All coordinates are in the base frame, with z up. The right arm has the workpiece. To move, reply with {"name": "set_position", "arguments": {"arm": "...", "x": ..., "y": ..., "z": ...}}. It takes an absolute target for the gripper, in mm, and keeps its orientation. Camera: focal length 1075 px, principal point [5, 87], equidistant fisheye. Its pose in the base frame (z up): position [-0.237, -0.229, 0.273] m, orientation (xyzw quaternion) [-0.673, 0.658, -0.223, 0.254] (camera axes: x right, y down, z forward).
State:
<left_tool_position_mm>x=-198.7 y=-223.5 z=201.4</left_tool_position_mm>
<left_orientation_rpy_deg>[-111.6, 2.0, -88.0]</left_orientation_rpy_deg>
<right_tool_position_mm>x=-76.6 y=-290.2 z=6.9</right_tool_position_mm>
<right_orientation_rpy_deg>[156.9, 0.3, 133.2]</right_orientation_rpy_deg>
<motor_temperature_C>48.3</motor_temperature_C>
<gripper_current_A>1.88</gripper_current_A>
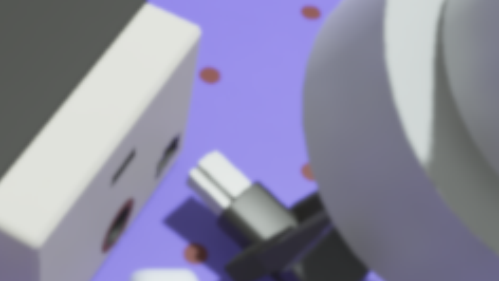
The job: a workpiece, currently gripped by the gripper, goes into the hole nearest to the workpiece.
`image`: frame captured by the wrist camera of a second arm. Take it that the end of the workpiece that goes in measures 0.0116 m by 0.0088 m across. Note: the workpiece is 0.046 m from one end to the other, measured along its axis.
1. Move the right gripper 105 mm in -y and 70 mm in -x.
{"name": "set_position", "arguments": {"arm": "right", "x": -146.6, "y": -395.2, "z": 6.9}}
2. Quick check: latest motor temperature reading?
48.3 C
